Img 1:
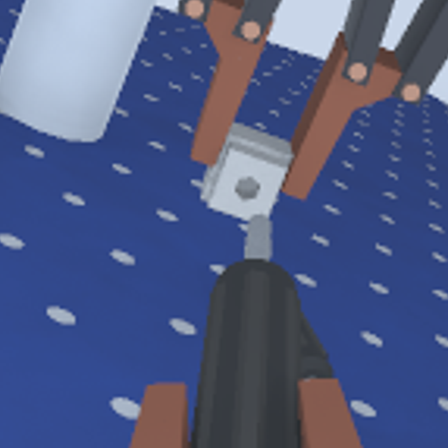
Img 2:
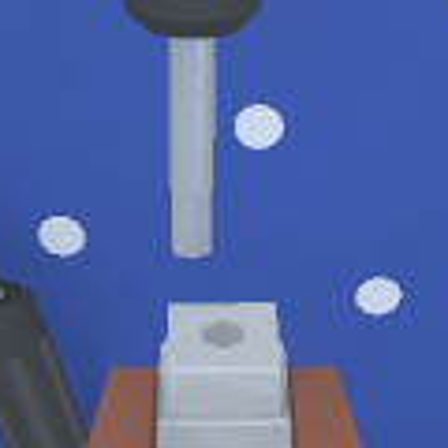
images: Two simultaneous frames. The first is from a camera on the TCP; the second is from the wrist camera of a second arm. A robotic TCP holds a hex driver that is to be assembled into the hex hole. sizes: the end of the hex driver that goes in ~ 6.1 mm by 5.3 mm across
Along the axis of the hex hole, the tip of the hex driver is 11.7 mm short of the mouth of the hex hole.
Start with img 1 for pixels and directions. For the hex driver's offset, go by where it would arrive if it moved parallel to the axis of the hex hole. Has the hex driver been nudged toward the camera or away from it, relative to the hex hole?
Away from it
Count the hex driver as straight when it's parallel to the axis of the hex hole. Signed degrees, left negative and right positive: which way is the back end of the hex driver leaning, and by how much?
-4°
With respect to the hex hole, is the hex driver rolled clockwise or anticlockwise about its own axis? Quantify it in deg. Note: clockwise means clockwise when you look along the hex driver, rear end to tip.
Can't tell exactly from this view: somewhere between 6° anticlockwise and 36° anticlockwise. I'd look again from closer, or from another side.
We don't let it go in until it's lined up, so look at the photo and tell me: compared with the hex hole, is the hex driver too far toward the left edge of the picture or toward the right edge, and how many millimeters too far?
Toward the right edge, 2 mm
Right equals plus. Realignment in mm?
-2 mm
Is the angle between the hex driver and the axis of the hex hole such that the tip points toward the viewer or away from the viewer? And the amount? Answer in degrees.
6° toward
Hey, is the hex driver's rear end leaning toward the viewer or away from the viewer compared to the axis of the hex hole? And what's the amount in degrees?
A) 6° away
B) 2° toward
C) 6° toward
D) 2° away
A
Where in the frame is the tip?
(259, 223)
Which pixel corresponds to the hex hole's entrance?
(247, 188)
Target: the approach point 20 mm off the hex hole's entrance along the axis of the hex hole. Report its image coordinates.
(249, 215)
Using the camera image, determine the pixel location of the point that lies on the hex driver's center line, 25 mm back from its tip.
(256, 272)
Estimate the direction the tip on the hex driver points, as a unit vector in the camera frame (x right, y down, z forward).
[0.03, -0.31, 0.95]
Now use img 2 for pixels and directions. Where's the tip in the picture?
(191, 251)
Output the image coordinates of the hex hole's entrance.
(222, 334)
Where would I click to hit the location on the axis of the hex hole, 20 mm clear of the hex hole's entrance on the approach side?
(222, 213)
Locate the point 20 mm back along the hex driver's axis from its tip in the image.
(191, 117)
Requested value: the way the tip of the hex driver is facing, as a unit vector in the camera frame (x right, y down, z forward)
[-0.02, 0.98, 0.21]
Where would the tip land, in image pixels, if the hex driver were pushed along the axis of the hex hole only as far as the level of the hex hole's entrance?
(192, 319)
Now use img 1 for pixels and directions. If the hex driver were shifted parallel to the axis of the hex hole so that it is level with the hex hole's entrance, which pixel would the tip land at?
(257, 207)
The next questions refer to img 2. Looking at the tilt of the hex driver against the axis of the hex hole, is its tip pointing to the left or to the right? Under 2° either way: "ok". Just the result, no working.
ok
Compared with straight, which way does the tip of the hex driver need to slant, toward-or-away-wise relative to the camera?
Away from the camera
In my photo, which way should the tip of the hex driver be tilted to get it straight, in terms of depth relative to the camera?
Away from the camera
